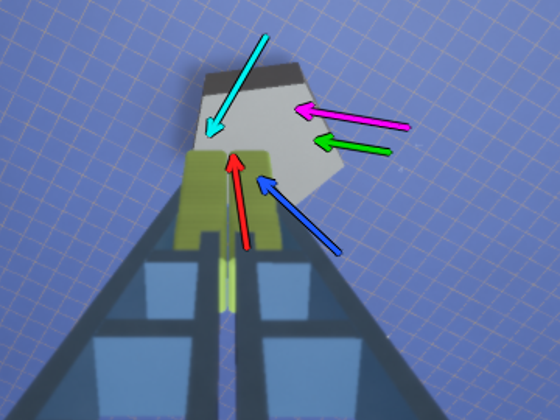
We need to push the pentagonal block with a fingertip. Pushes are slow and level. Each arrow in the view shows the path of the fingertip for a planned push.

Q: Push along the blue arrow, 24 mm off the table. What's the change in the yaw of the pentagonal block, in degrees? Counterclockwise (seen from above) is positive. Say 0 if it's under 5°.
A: -20
